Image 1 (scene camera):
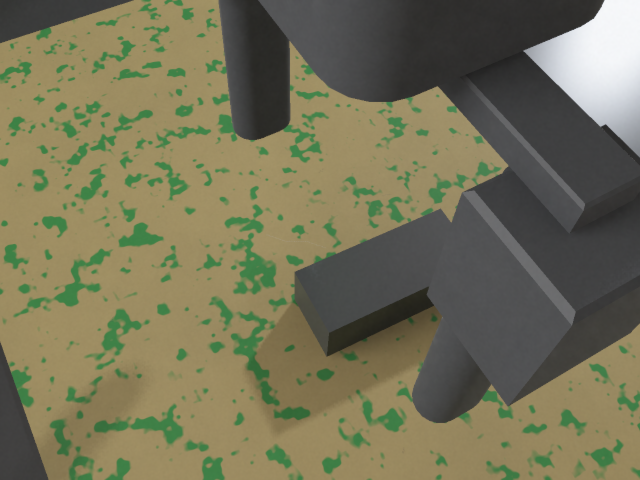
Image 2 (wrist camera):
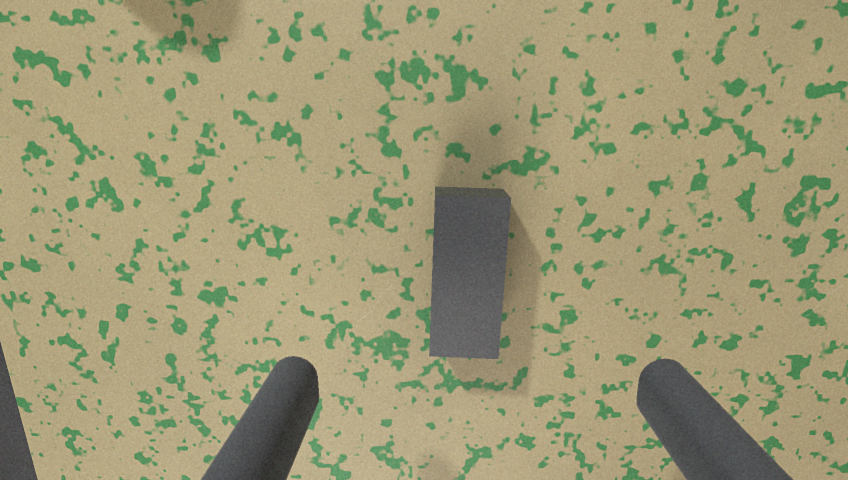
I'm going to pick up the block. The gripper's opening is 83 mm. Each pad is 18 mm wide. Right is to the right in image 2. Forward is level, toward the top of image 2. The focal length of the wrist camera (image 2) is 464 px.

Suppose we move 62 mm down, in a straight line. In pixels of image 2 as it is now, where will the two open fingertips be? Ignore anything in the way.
(358, 295) and (569, 295)

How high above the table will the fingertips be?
-16 mm

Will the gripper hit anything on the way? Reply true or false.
true

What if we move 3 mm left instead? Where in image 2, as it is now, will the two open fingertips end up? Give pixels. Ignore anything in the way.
(307, 382) and (622, 385)

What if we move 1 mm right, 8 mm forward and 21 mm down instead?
(339, 322) and (613, 323)

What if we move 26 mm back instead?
(325, 464) and (624, 468)
